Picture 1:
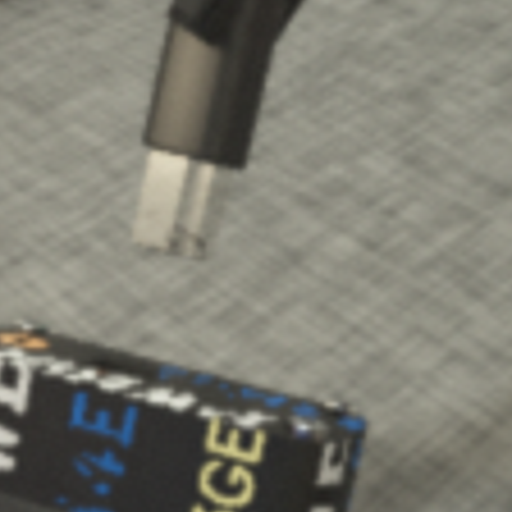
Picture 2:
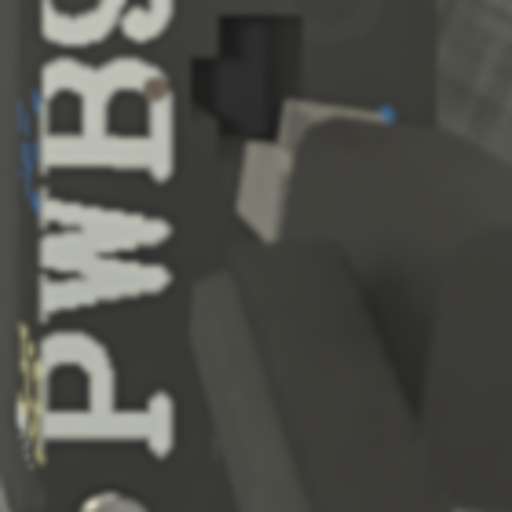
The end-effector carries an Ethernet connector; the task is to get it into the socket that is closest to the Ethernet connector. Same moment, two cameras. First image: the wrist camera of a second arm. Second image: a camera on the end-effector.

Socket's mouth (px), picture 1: x=124, y=368
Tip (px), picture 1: x=171, y=251
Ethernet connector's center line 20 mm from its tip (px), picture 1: x=200, y=127
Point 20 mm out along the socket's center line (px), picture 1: x=146, y=248
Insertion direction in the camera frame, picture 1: [-0.20, 0.97, 0.16]
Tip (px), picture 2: x=318, y=187
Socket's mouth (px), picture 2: x=260, y=88
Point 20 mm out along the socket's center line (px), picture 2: x=318, y=123
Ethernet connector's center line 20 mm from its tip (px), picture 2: x=398, y=252
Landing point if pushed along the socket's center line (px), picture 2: x=259, y=144
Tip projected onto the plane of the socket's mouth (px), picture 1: x=148, y=374
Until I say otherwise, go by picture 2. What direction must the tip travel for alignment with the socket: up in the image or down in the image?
Up
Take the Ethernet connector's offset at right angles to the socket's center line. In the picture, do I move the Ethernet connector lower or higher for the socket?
Move it higher in the picture.
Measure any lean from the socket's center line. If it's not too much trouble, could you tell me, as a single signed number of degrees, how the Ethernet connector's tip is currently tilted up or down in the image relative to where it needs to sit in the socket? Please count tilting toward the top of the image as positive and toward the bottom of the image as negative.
+2°
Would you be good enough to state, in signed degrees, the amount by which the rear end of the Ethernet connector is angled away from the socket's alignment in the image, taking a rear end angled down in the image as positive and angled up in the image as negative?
+2°
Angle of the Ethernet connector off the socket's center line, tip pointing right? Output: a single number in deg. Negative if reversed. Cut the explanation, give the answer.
-1
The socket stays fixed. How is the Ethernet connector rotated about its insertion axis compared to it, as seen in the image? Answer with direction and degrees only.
clockwise 9 degrees
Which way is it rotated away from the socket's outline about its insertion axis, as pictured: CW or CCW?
CW
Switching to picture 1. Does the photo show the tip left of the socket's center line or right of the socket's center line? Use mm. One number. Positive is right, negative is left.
+4.0
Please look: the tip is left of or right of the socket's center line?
Right
